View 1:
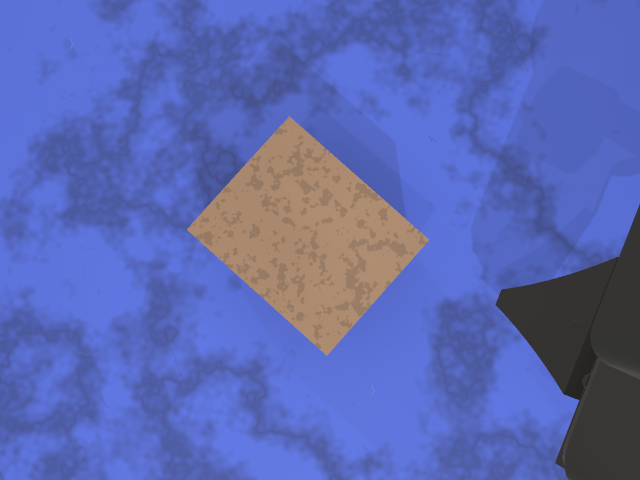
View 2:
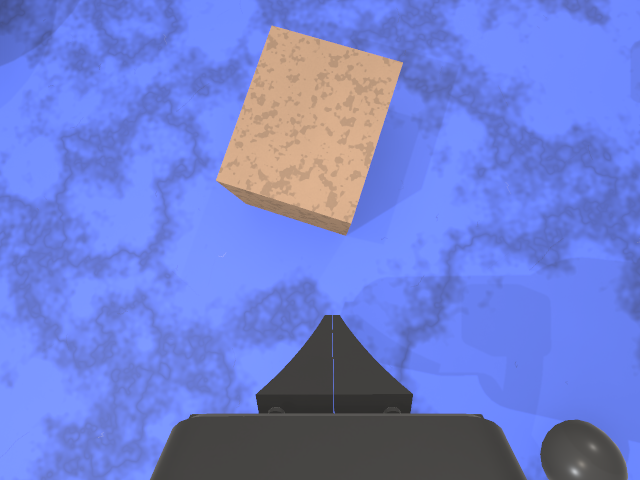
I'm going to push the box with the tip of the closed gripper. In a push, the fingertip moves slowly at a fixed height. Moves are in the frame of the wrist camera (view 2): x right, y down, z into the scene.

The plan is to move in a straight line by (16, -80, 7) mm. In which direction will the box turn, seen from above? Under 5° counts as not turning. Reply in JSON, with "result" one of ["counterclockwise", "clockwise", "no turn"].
{"result": "counterclockwise"}

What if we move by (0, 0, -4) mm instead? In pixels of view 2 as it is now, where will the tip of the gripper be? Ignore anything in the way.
(332, 329)

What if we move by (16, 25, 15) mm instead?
(362, 368)
